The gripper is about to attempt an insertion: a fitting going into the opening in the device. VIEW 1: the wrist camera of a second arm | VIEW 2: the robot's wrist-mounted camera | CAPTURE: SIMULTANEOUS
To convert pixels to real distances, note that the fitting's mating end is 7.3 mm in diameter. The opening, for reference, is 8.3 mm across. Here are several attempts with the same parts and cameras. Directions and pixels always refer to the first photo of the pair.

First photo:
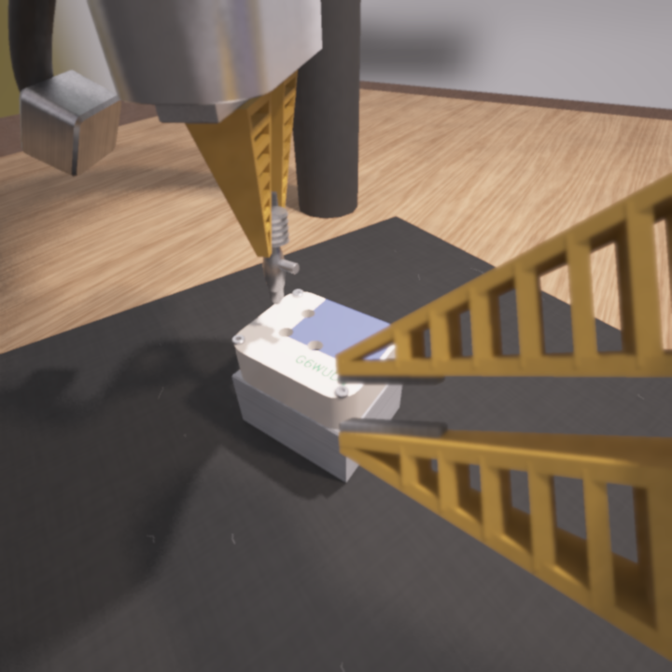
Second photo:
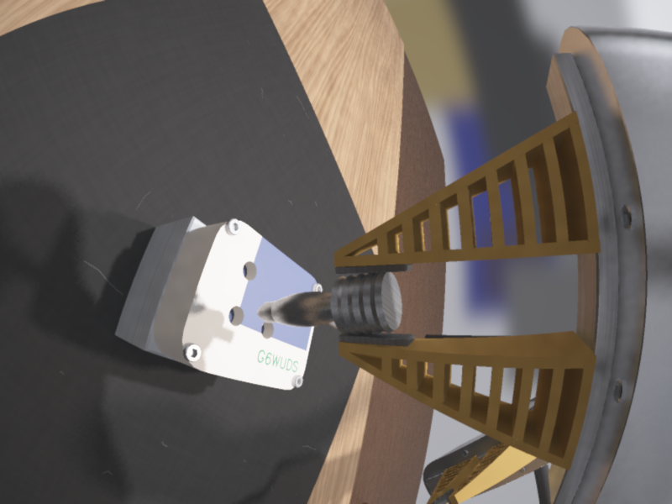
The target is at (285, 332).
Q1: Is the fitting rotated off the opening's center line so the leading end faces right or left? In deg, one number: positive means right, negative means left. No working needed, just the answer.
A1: -3

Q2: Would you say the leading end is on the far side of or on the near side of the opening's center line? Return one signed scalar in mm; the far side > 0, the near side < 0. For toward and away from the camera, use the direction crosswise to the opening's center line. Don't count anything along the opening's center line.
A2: 4.0

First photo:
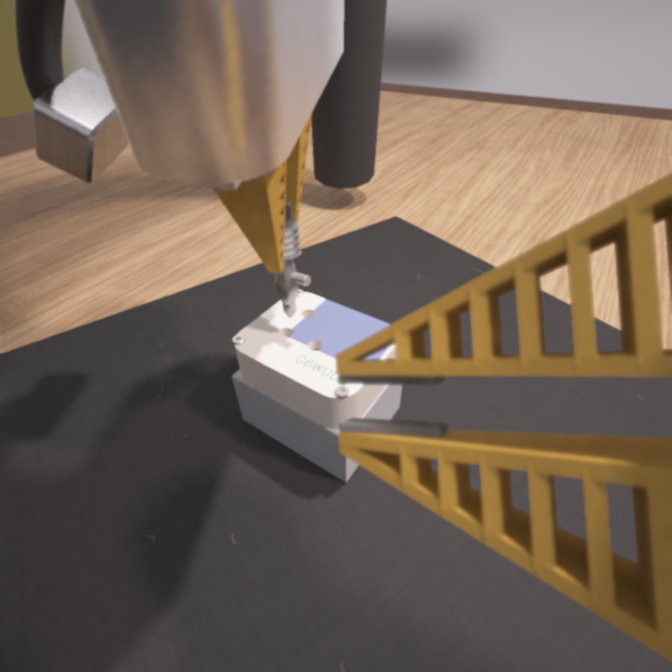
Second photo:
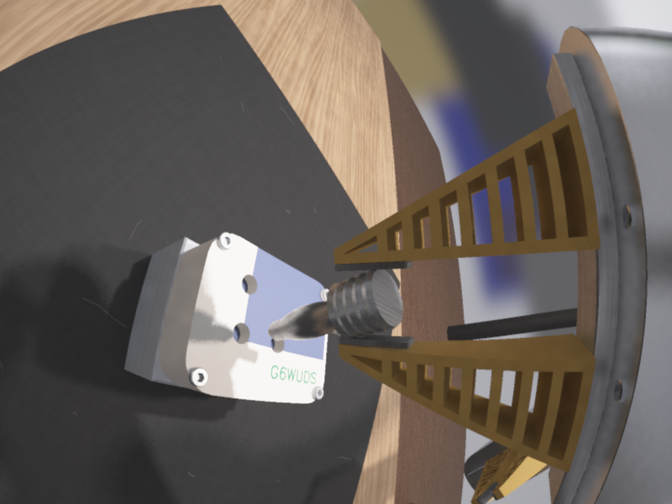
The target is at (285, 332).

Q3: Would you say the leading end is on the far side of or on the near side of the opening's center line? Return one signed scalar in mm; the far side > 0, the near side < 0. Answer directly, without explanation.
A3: -2.1

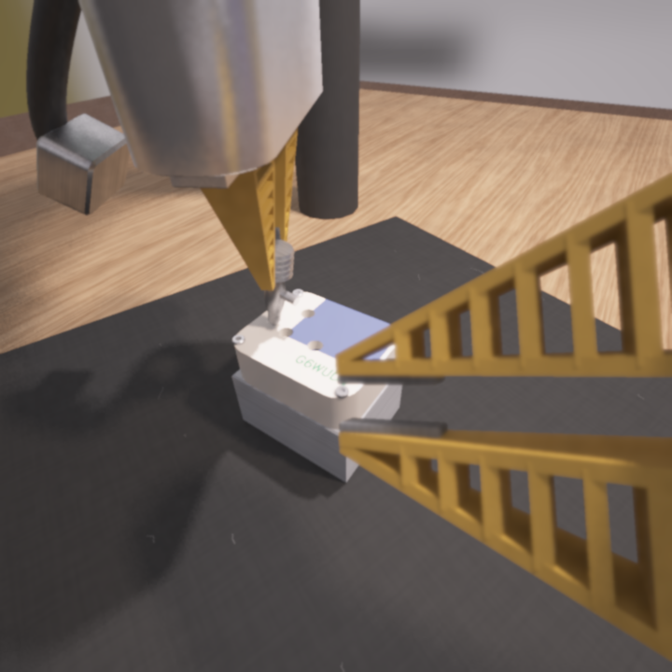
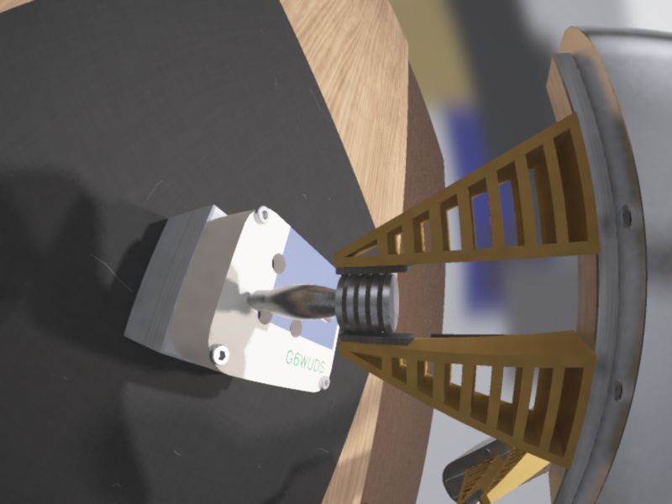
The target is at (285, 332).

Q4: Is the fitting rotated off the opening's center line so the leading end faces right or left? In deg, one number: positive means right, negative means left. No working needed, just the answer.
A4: -8

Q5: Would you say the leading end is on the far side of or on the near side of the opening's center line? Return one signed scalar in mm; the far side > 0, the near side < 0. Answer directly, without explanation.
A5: 7.9

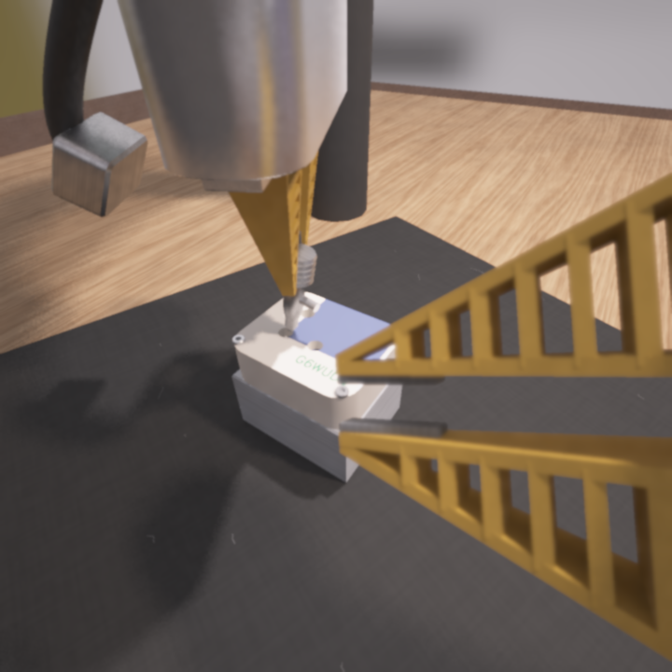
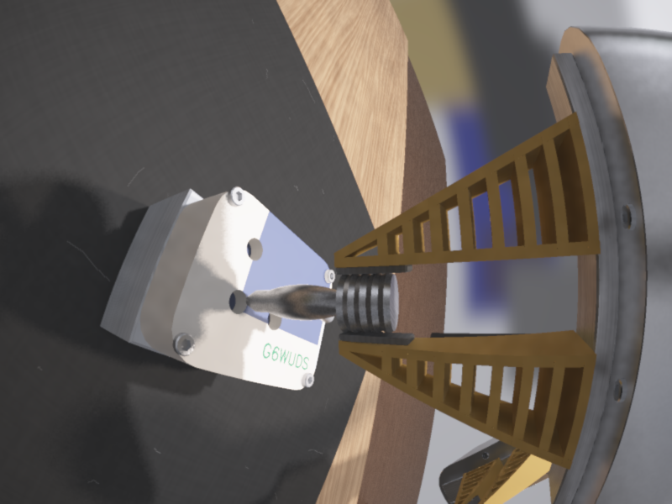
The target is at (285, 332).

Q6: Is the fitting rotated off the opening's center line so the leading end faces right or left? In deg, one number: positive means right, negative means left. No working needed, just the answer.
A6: -9

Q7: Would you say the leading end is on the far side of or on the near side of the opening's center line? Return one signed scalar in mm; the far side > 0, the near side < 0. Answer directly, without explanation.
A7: -0.7

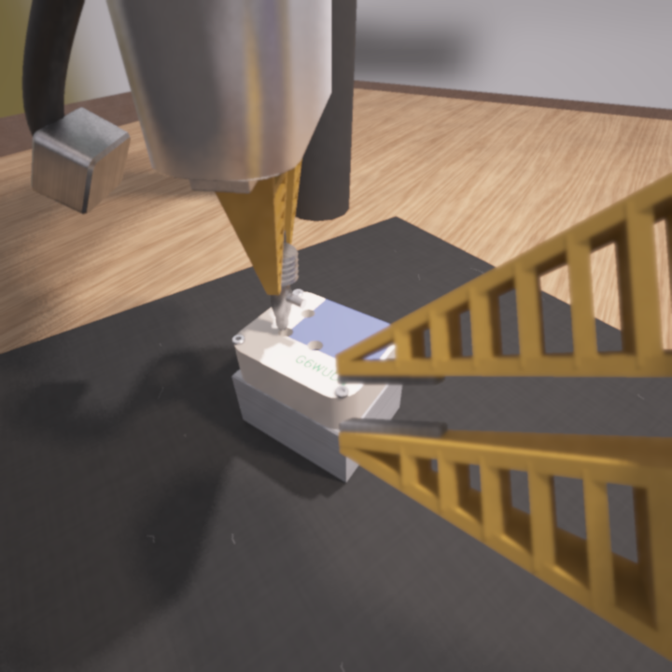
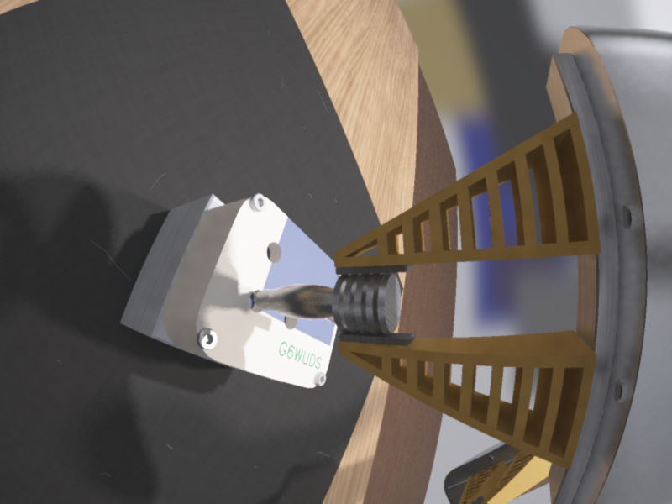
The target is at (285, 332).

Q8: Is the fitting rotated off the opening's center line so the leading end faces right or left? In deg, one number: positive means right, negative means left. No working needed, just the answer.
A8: -4

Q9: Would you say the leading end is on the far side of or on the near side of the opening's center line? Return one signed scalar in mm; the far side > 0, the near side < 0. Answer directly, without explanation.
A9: 1.5
